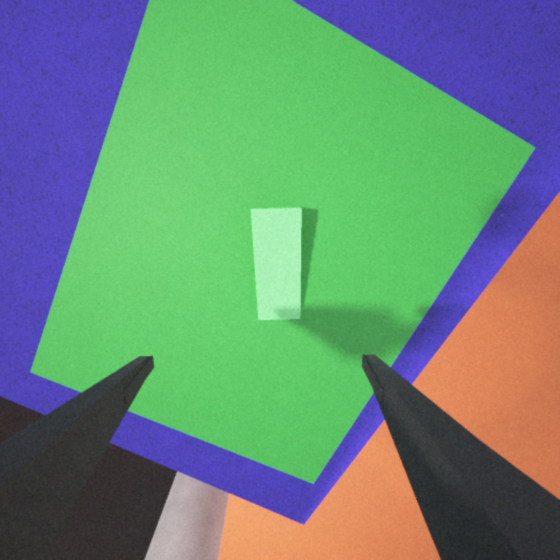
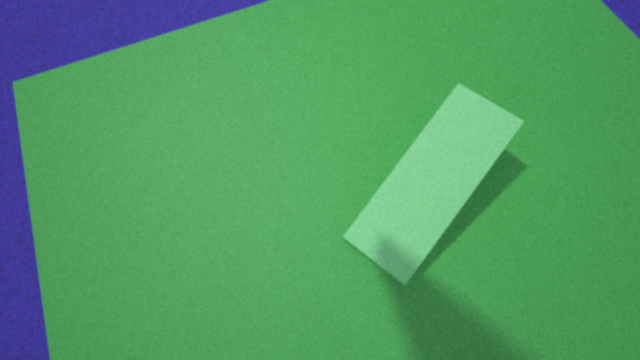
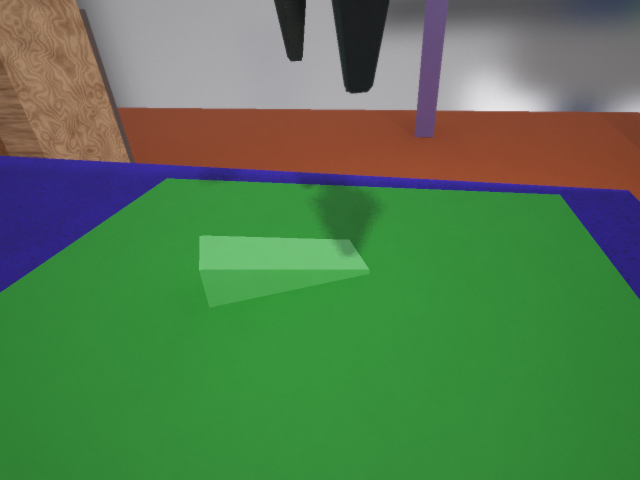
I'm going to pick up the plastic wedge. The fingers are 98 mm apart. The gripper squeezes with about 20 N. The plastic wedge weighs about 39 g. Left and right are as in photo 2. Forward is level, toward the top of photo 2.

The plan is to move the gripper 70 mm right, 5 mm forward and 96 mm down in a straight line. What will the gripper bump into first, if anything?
The plastic wedge
